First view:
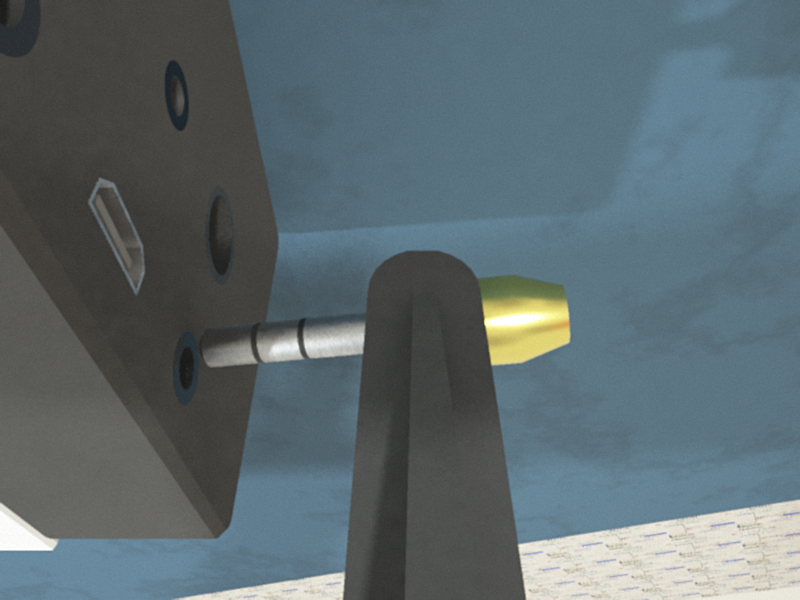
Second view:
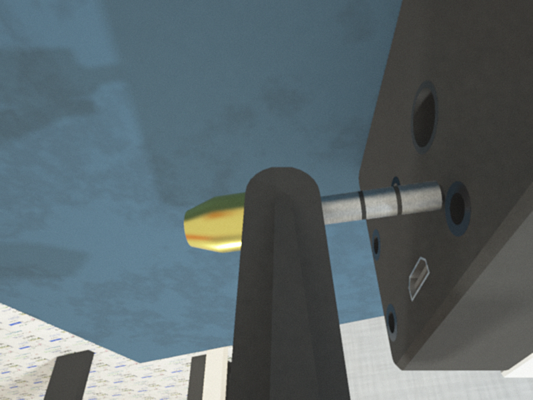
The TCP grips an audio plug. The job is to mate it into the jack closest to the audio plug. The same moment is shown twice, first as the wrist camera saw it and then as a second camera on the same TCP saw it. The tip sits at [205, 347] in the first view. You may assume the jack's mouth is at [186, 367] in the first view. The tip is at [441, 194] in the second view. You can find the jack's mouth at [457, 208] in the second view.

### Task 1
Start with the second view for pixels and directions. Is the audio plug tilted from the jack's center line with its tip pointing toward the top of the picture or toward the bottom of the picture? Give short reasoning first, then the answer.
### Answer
Tip at [441, 194]
50 mm back along its center line: [217, 224]
If it were straight, that would be at [209, 194]
The difference has a component of 30.8 px toward the bottom of the picture
At about 4.49 px/mm, that's 30.8 / 4.49 = 6.9 mm
Its tail end leans asin(6.9 / 50) = 8° that way, so its tip points toward the top of the picture
Final answer: Up
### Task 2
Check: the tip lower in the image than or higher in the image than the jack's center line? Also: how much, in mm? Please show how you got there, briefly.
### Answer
Tip at [441, 194], jack at [457, 208]
Gap along the axis ≈ 2.2 mm
Pushed straight in, it lands at [452, 194]
Its miss has a component of 14.3 px toward the top of the picture
Scale that way ≈ 4.72 px/mm
Offset = 14.3 / 4.72 = 3.0 mm
Final answer: Higher, 3.0 mm
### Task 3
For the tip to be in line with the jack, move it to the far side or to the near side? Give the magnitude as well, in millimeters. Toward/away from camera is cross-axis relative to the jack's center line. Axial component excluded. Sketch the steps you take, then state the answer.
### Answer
The second view: tip at [441, 194], jack at [457, 208]
The first view: tip at [205, 347], jack at [186, 367]
Let g be the gap along the axis, d the offset away from the second view's camera, and s the offset downward in the second view
s ≈ -3.0 mm
In the second view it looks 3.0 mm out along the axis: 0.91 g + 0.42 d + 0.01 s = 3.0
In the first view it looks -3.2 mm across the axis (down is positive): -0.95 d + 0.31 s = -3.2
Solving: g = 2.2 mm, d = 2.4 mm
Final answer: Near side, 2.4 mm
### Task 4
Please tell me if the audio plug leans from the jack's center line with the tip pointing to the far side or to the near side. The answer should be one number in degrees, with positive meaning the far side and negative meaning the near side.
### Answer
-8
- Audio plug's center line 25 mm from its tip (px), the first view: [356, 333]
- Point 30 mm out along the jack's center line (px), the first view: [378, 367]
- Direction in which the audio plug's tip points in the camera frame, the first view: [-0.98, 0.10, 0.16]
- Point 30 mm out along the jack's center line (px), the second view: [313, 208]
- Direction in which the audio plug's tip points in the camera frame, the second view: [0.98, -0.14, -0.13]
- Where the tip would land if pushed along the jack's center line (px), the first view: [191, 347]
